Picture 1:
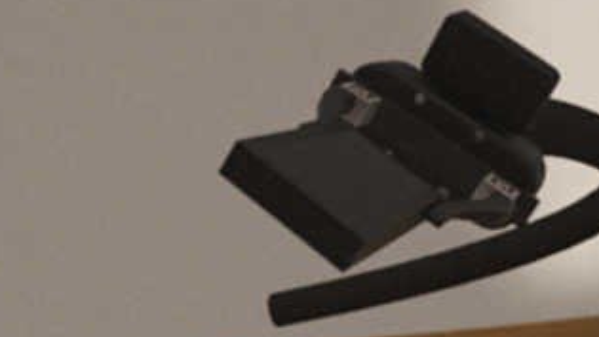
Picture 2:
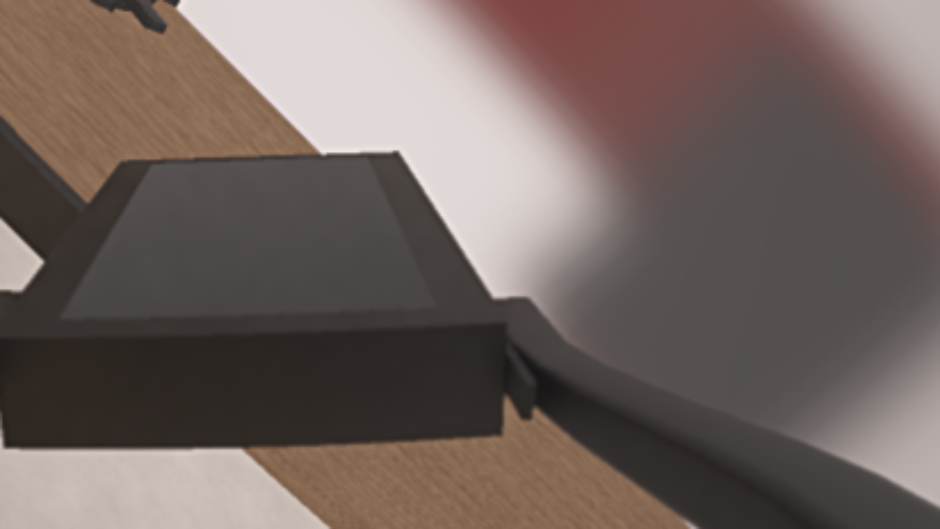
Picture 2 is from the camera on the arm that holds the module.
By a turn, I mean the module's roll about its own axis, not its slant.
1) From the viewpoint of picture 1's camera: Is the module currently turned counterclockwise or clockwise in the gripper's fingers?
clockwise
